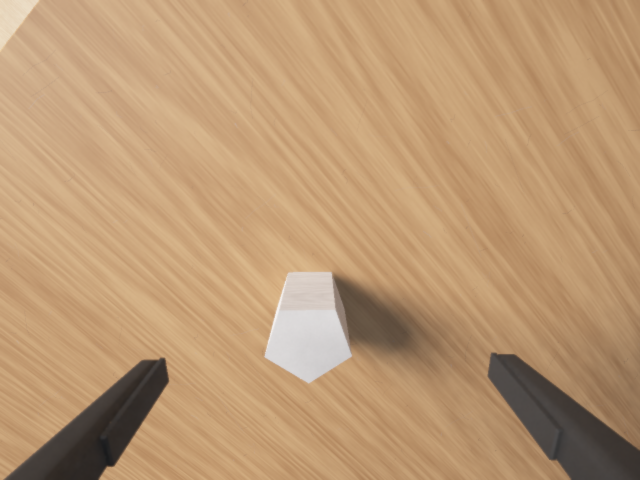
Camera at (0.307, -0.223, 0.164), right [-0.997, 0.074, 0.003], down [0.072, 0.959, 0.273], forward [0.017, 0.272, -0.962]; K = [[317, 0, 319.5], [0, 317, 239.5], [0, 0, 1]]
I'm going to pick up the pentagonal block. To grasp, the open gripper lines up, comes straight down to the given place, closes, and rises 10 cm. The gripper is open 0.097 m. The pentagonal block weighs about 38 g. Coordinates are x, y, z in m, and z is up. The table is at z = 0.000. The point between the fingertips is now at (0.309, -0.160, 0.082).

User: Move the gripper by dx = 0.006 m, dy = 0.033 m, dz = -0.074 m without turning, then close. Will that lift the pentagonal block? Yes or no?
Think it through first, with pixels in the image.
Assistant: Open fingertips: (229, 331) and (404, 328)
Their height above the table: 0.008 m
Way in: clear.
The fingers overlap it by 0.035 m from their tips.
They only catch its edge, so the first finger pushes it aside.
Answer: No

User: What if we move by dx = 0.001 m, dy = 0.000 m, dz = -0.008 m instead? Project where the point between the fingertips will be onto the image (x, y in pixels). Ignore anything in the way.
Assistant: (324, 350)

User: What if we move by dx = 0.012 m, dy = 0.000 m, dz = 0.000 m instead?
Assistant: (289, 369)

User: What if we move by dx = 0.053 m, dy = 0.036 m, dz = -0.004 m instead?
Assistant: (183, 455)
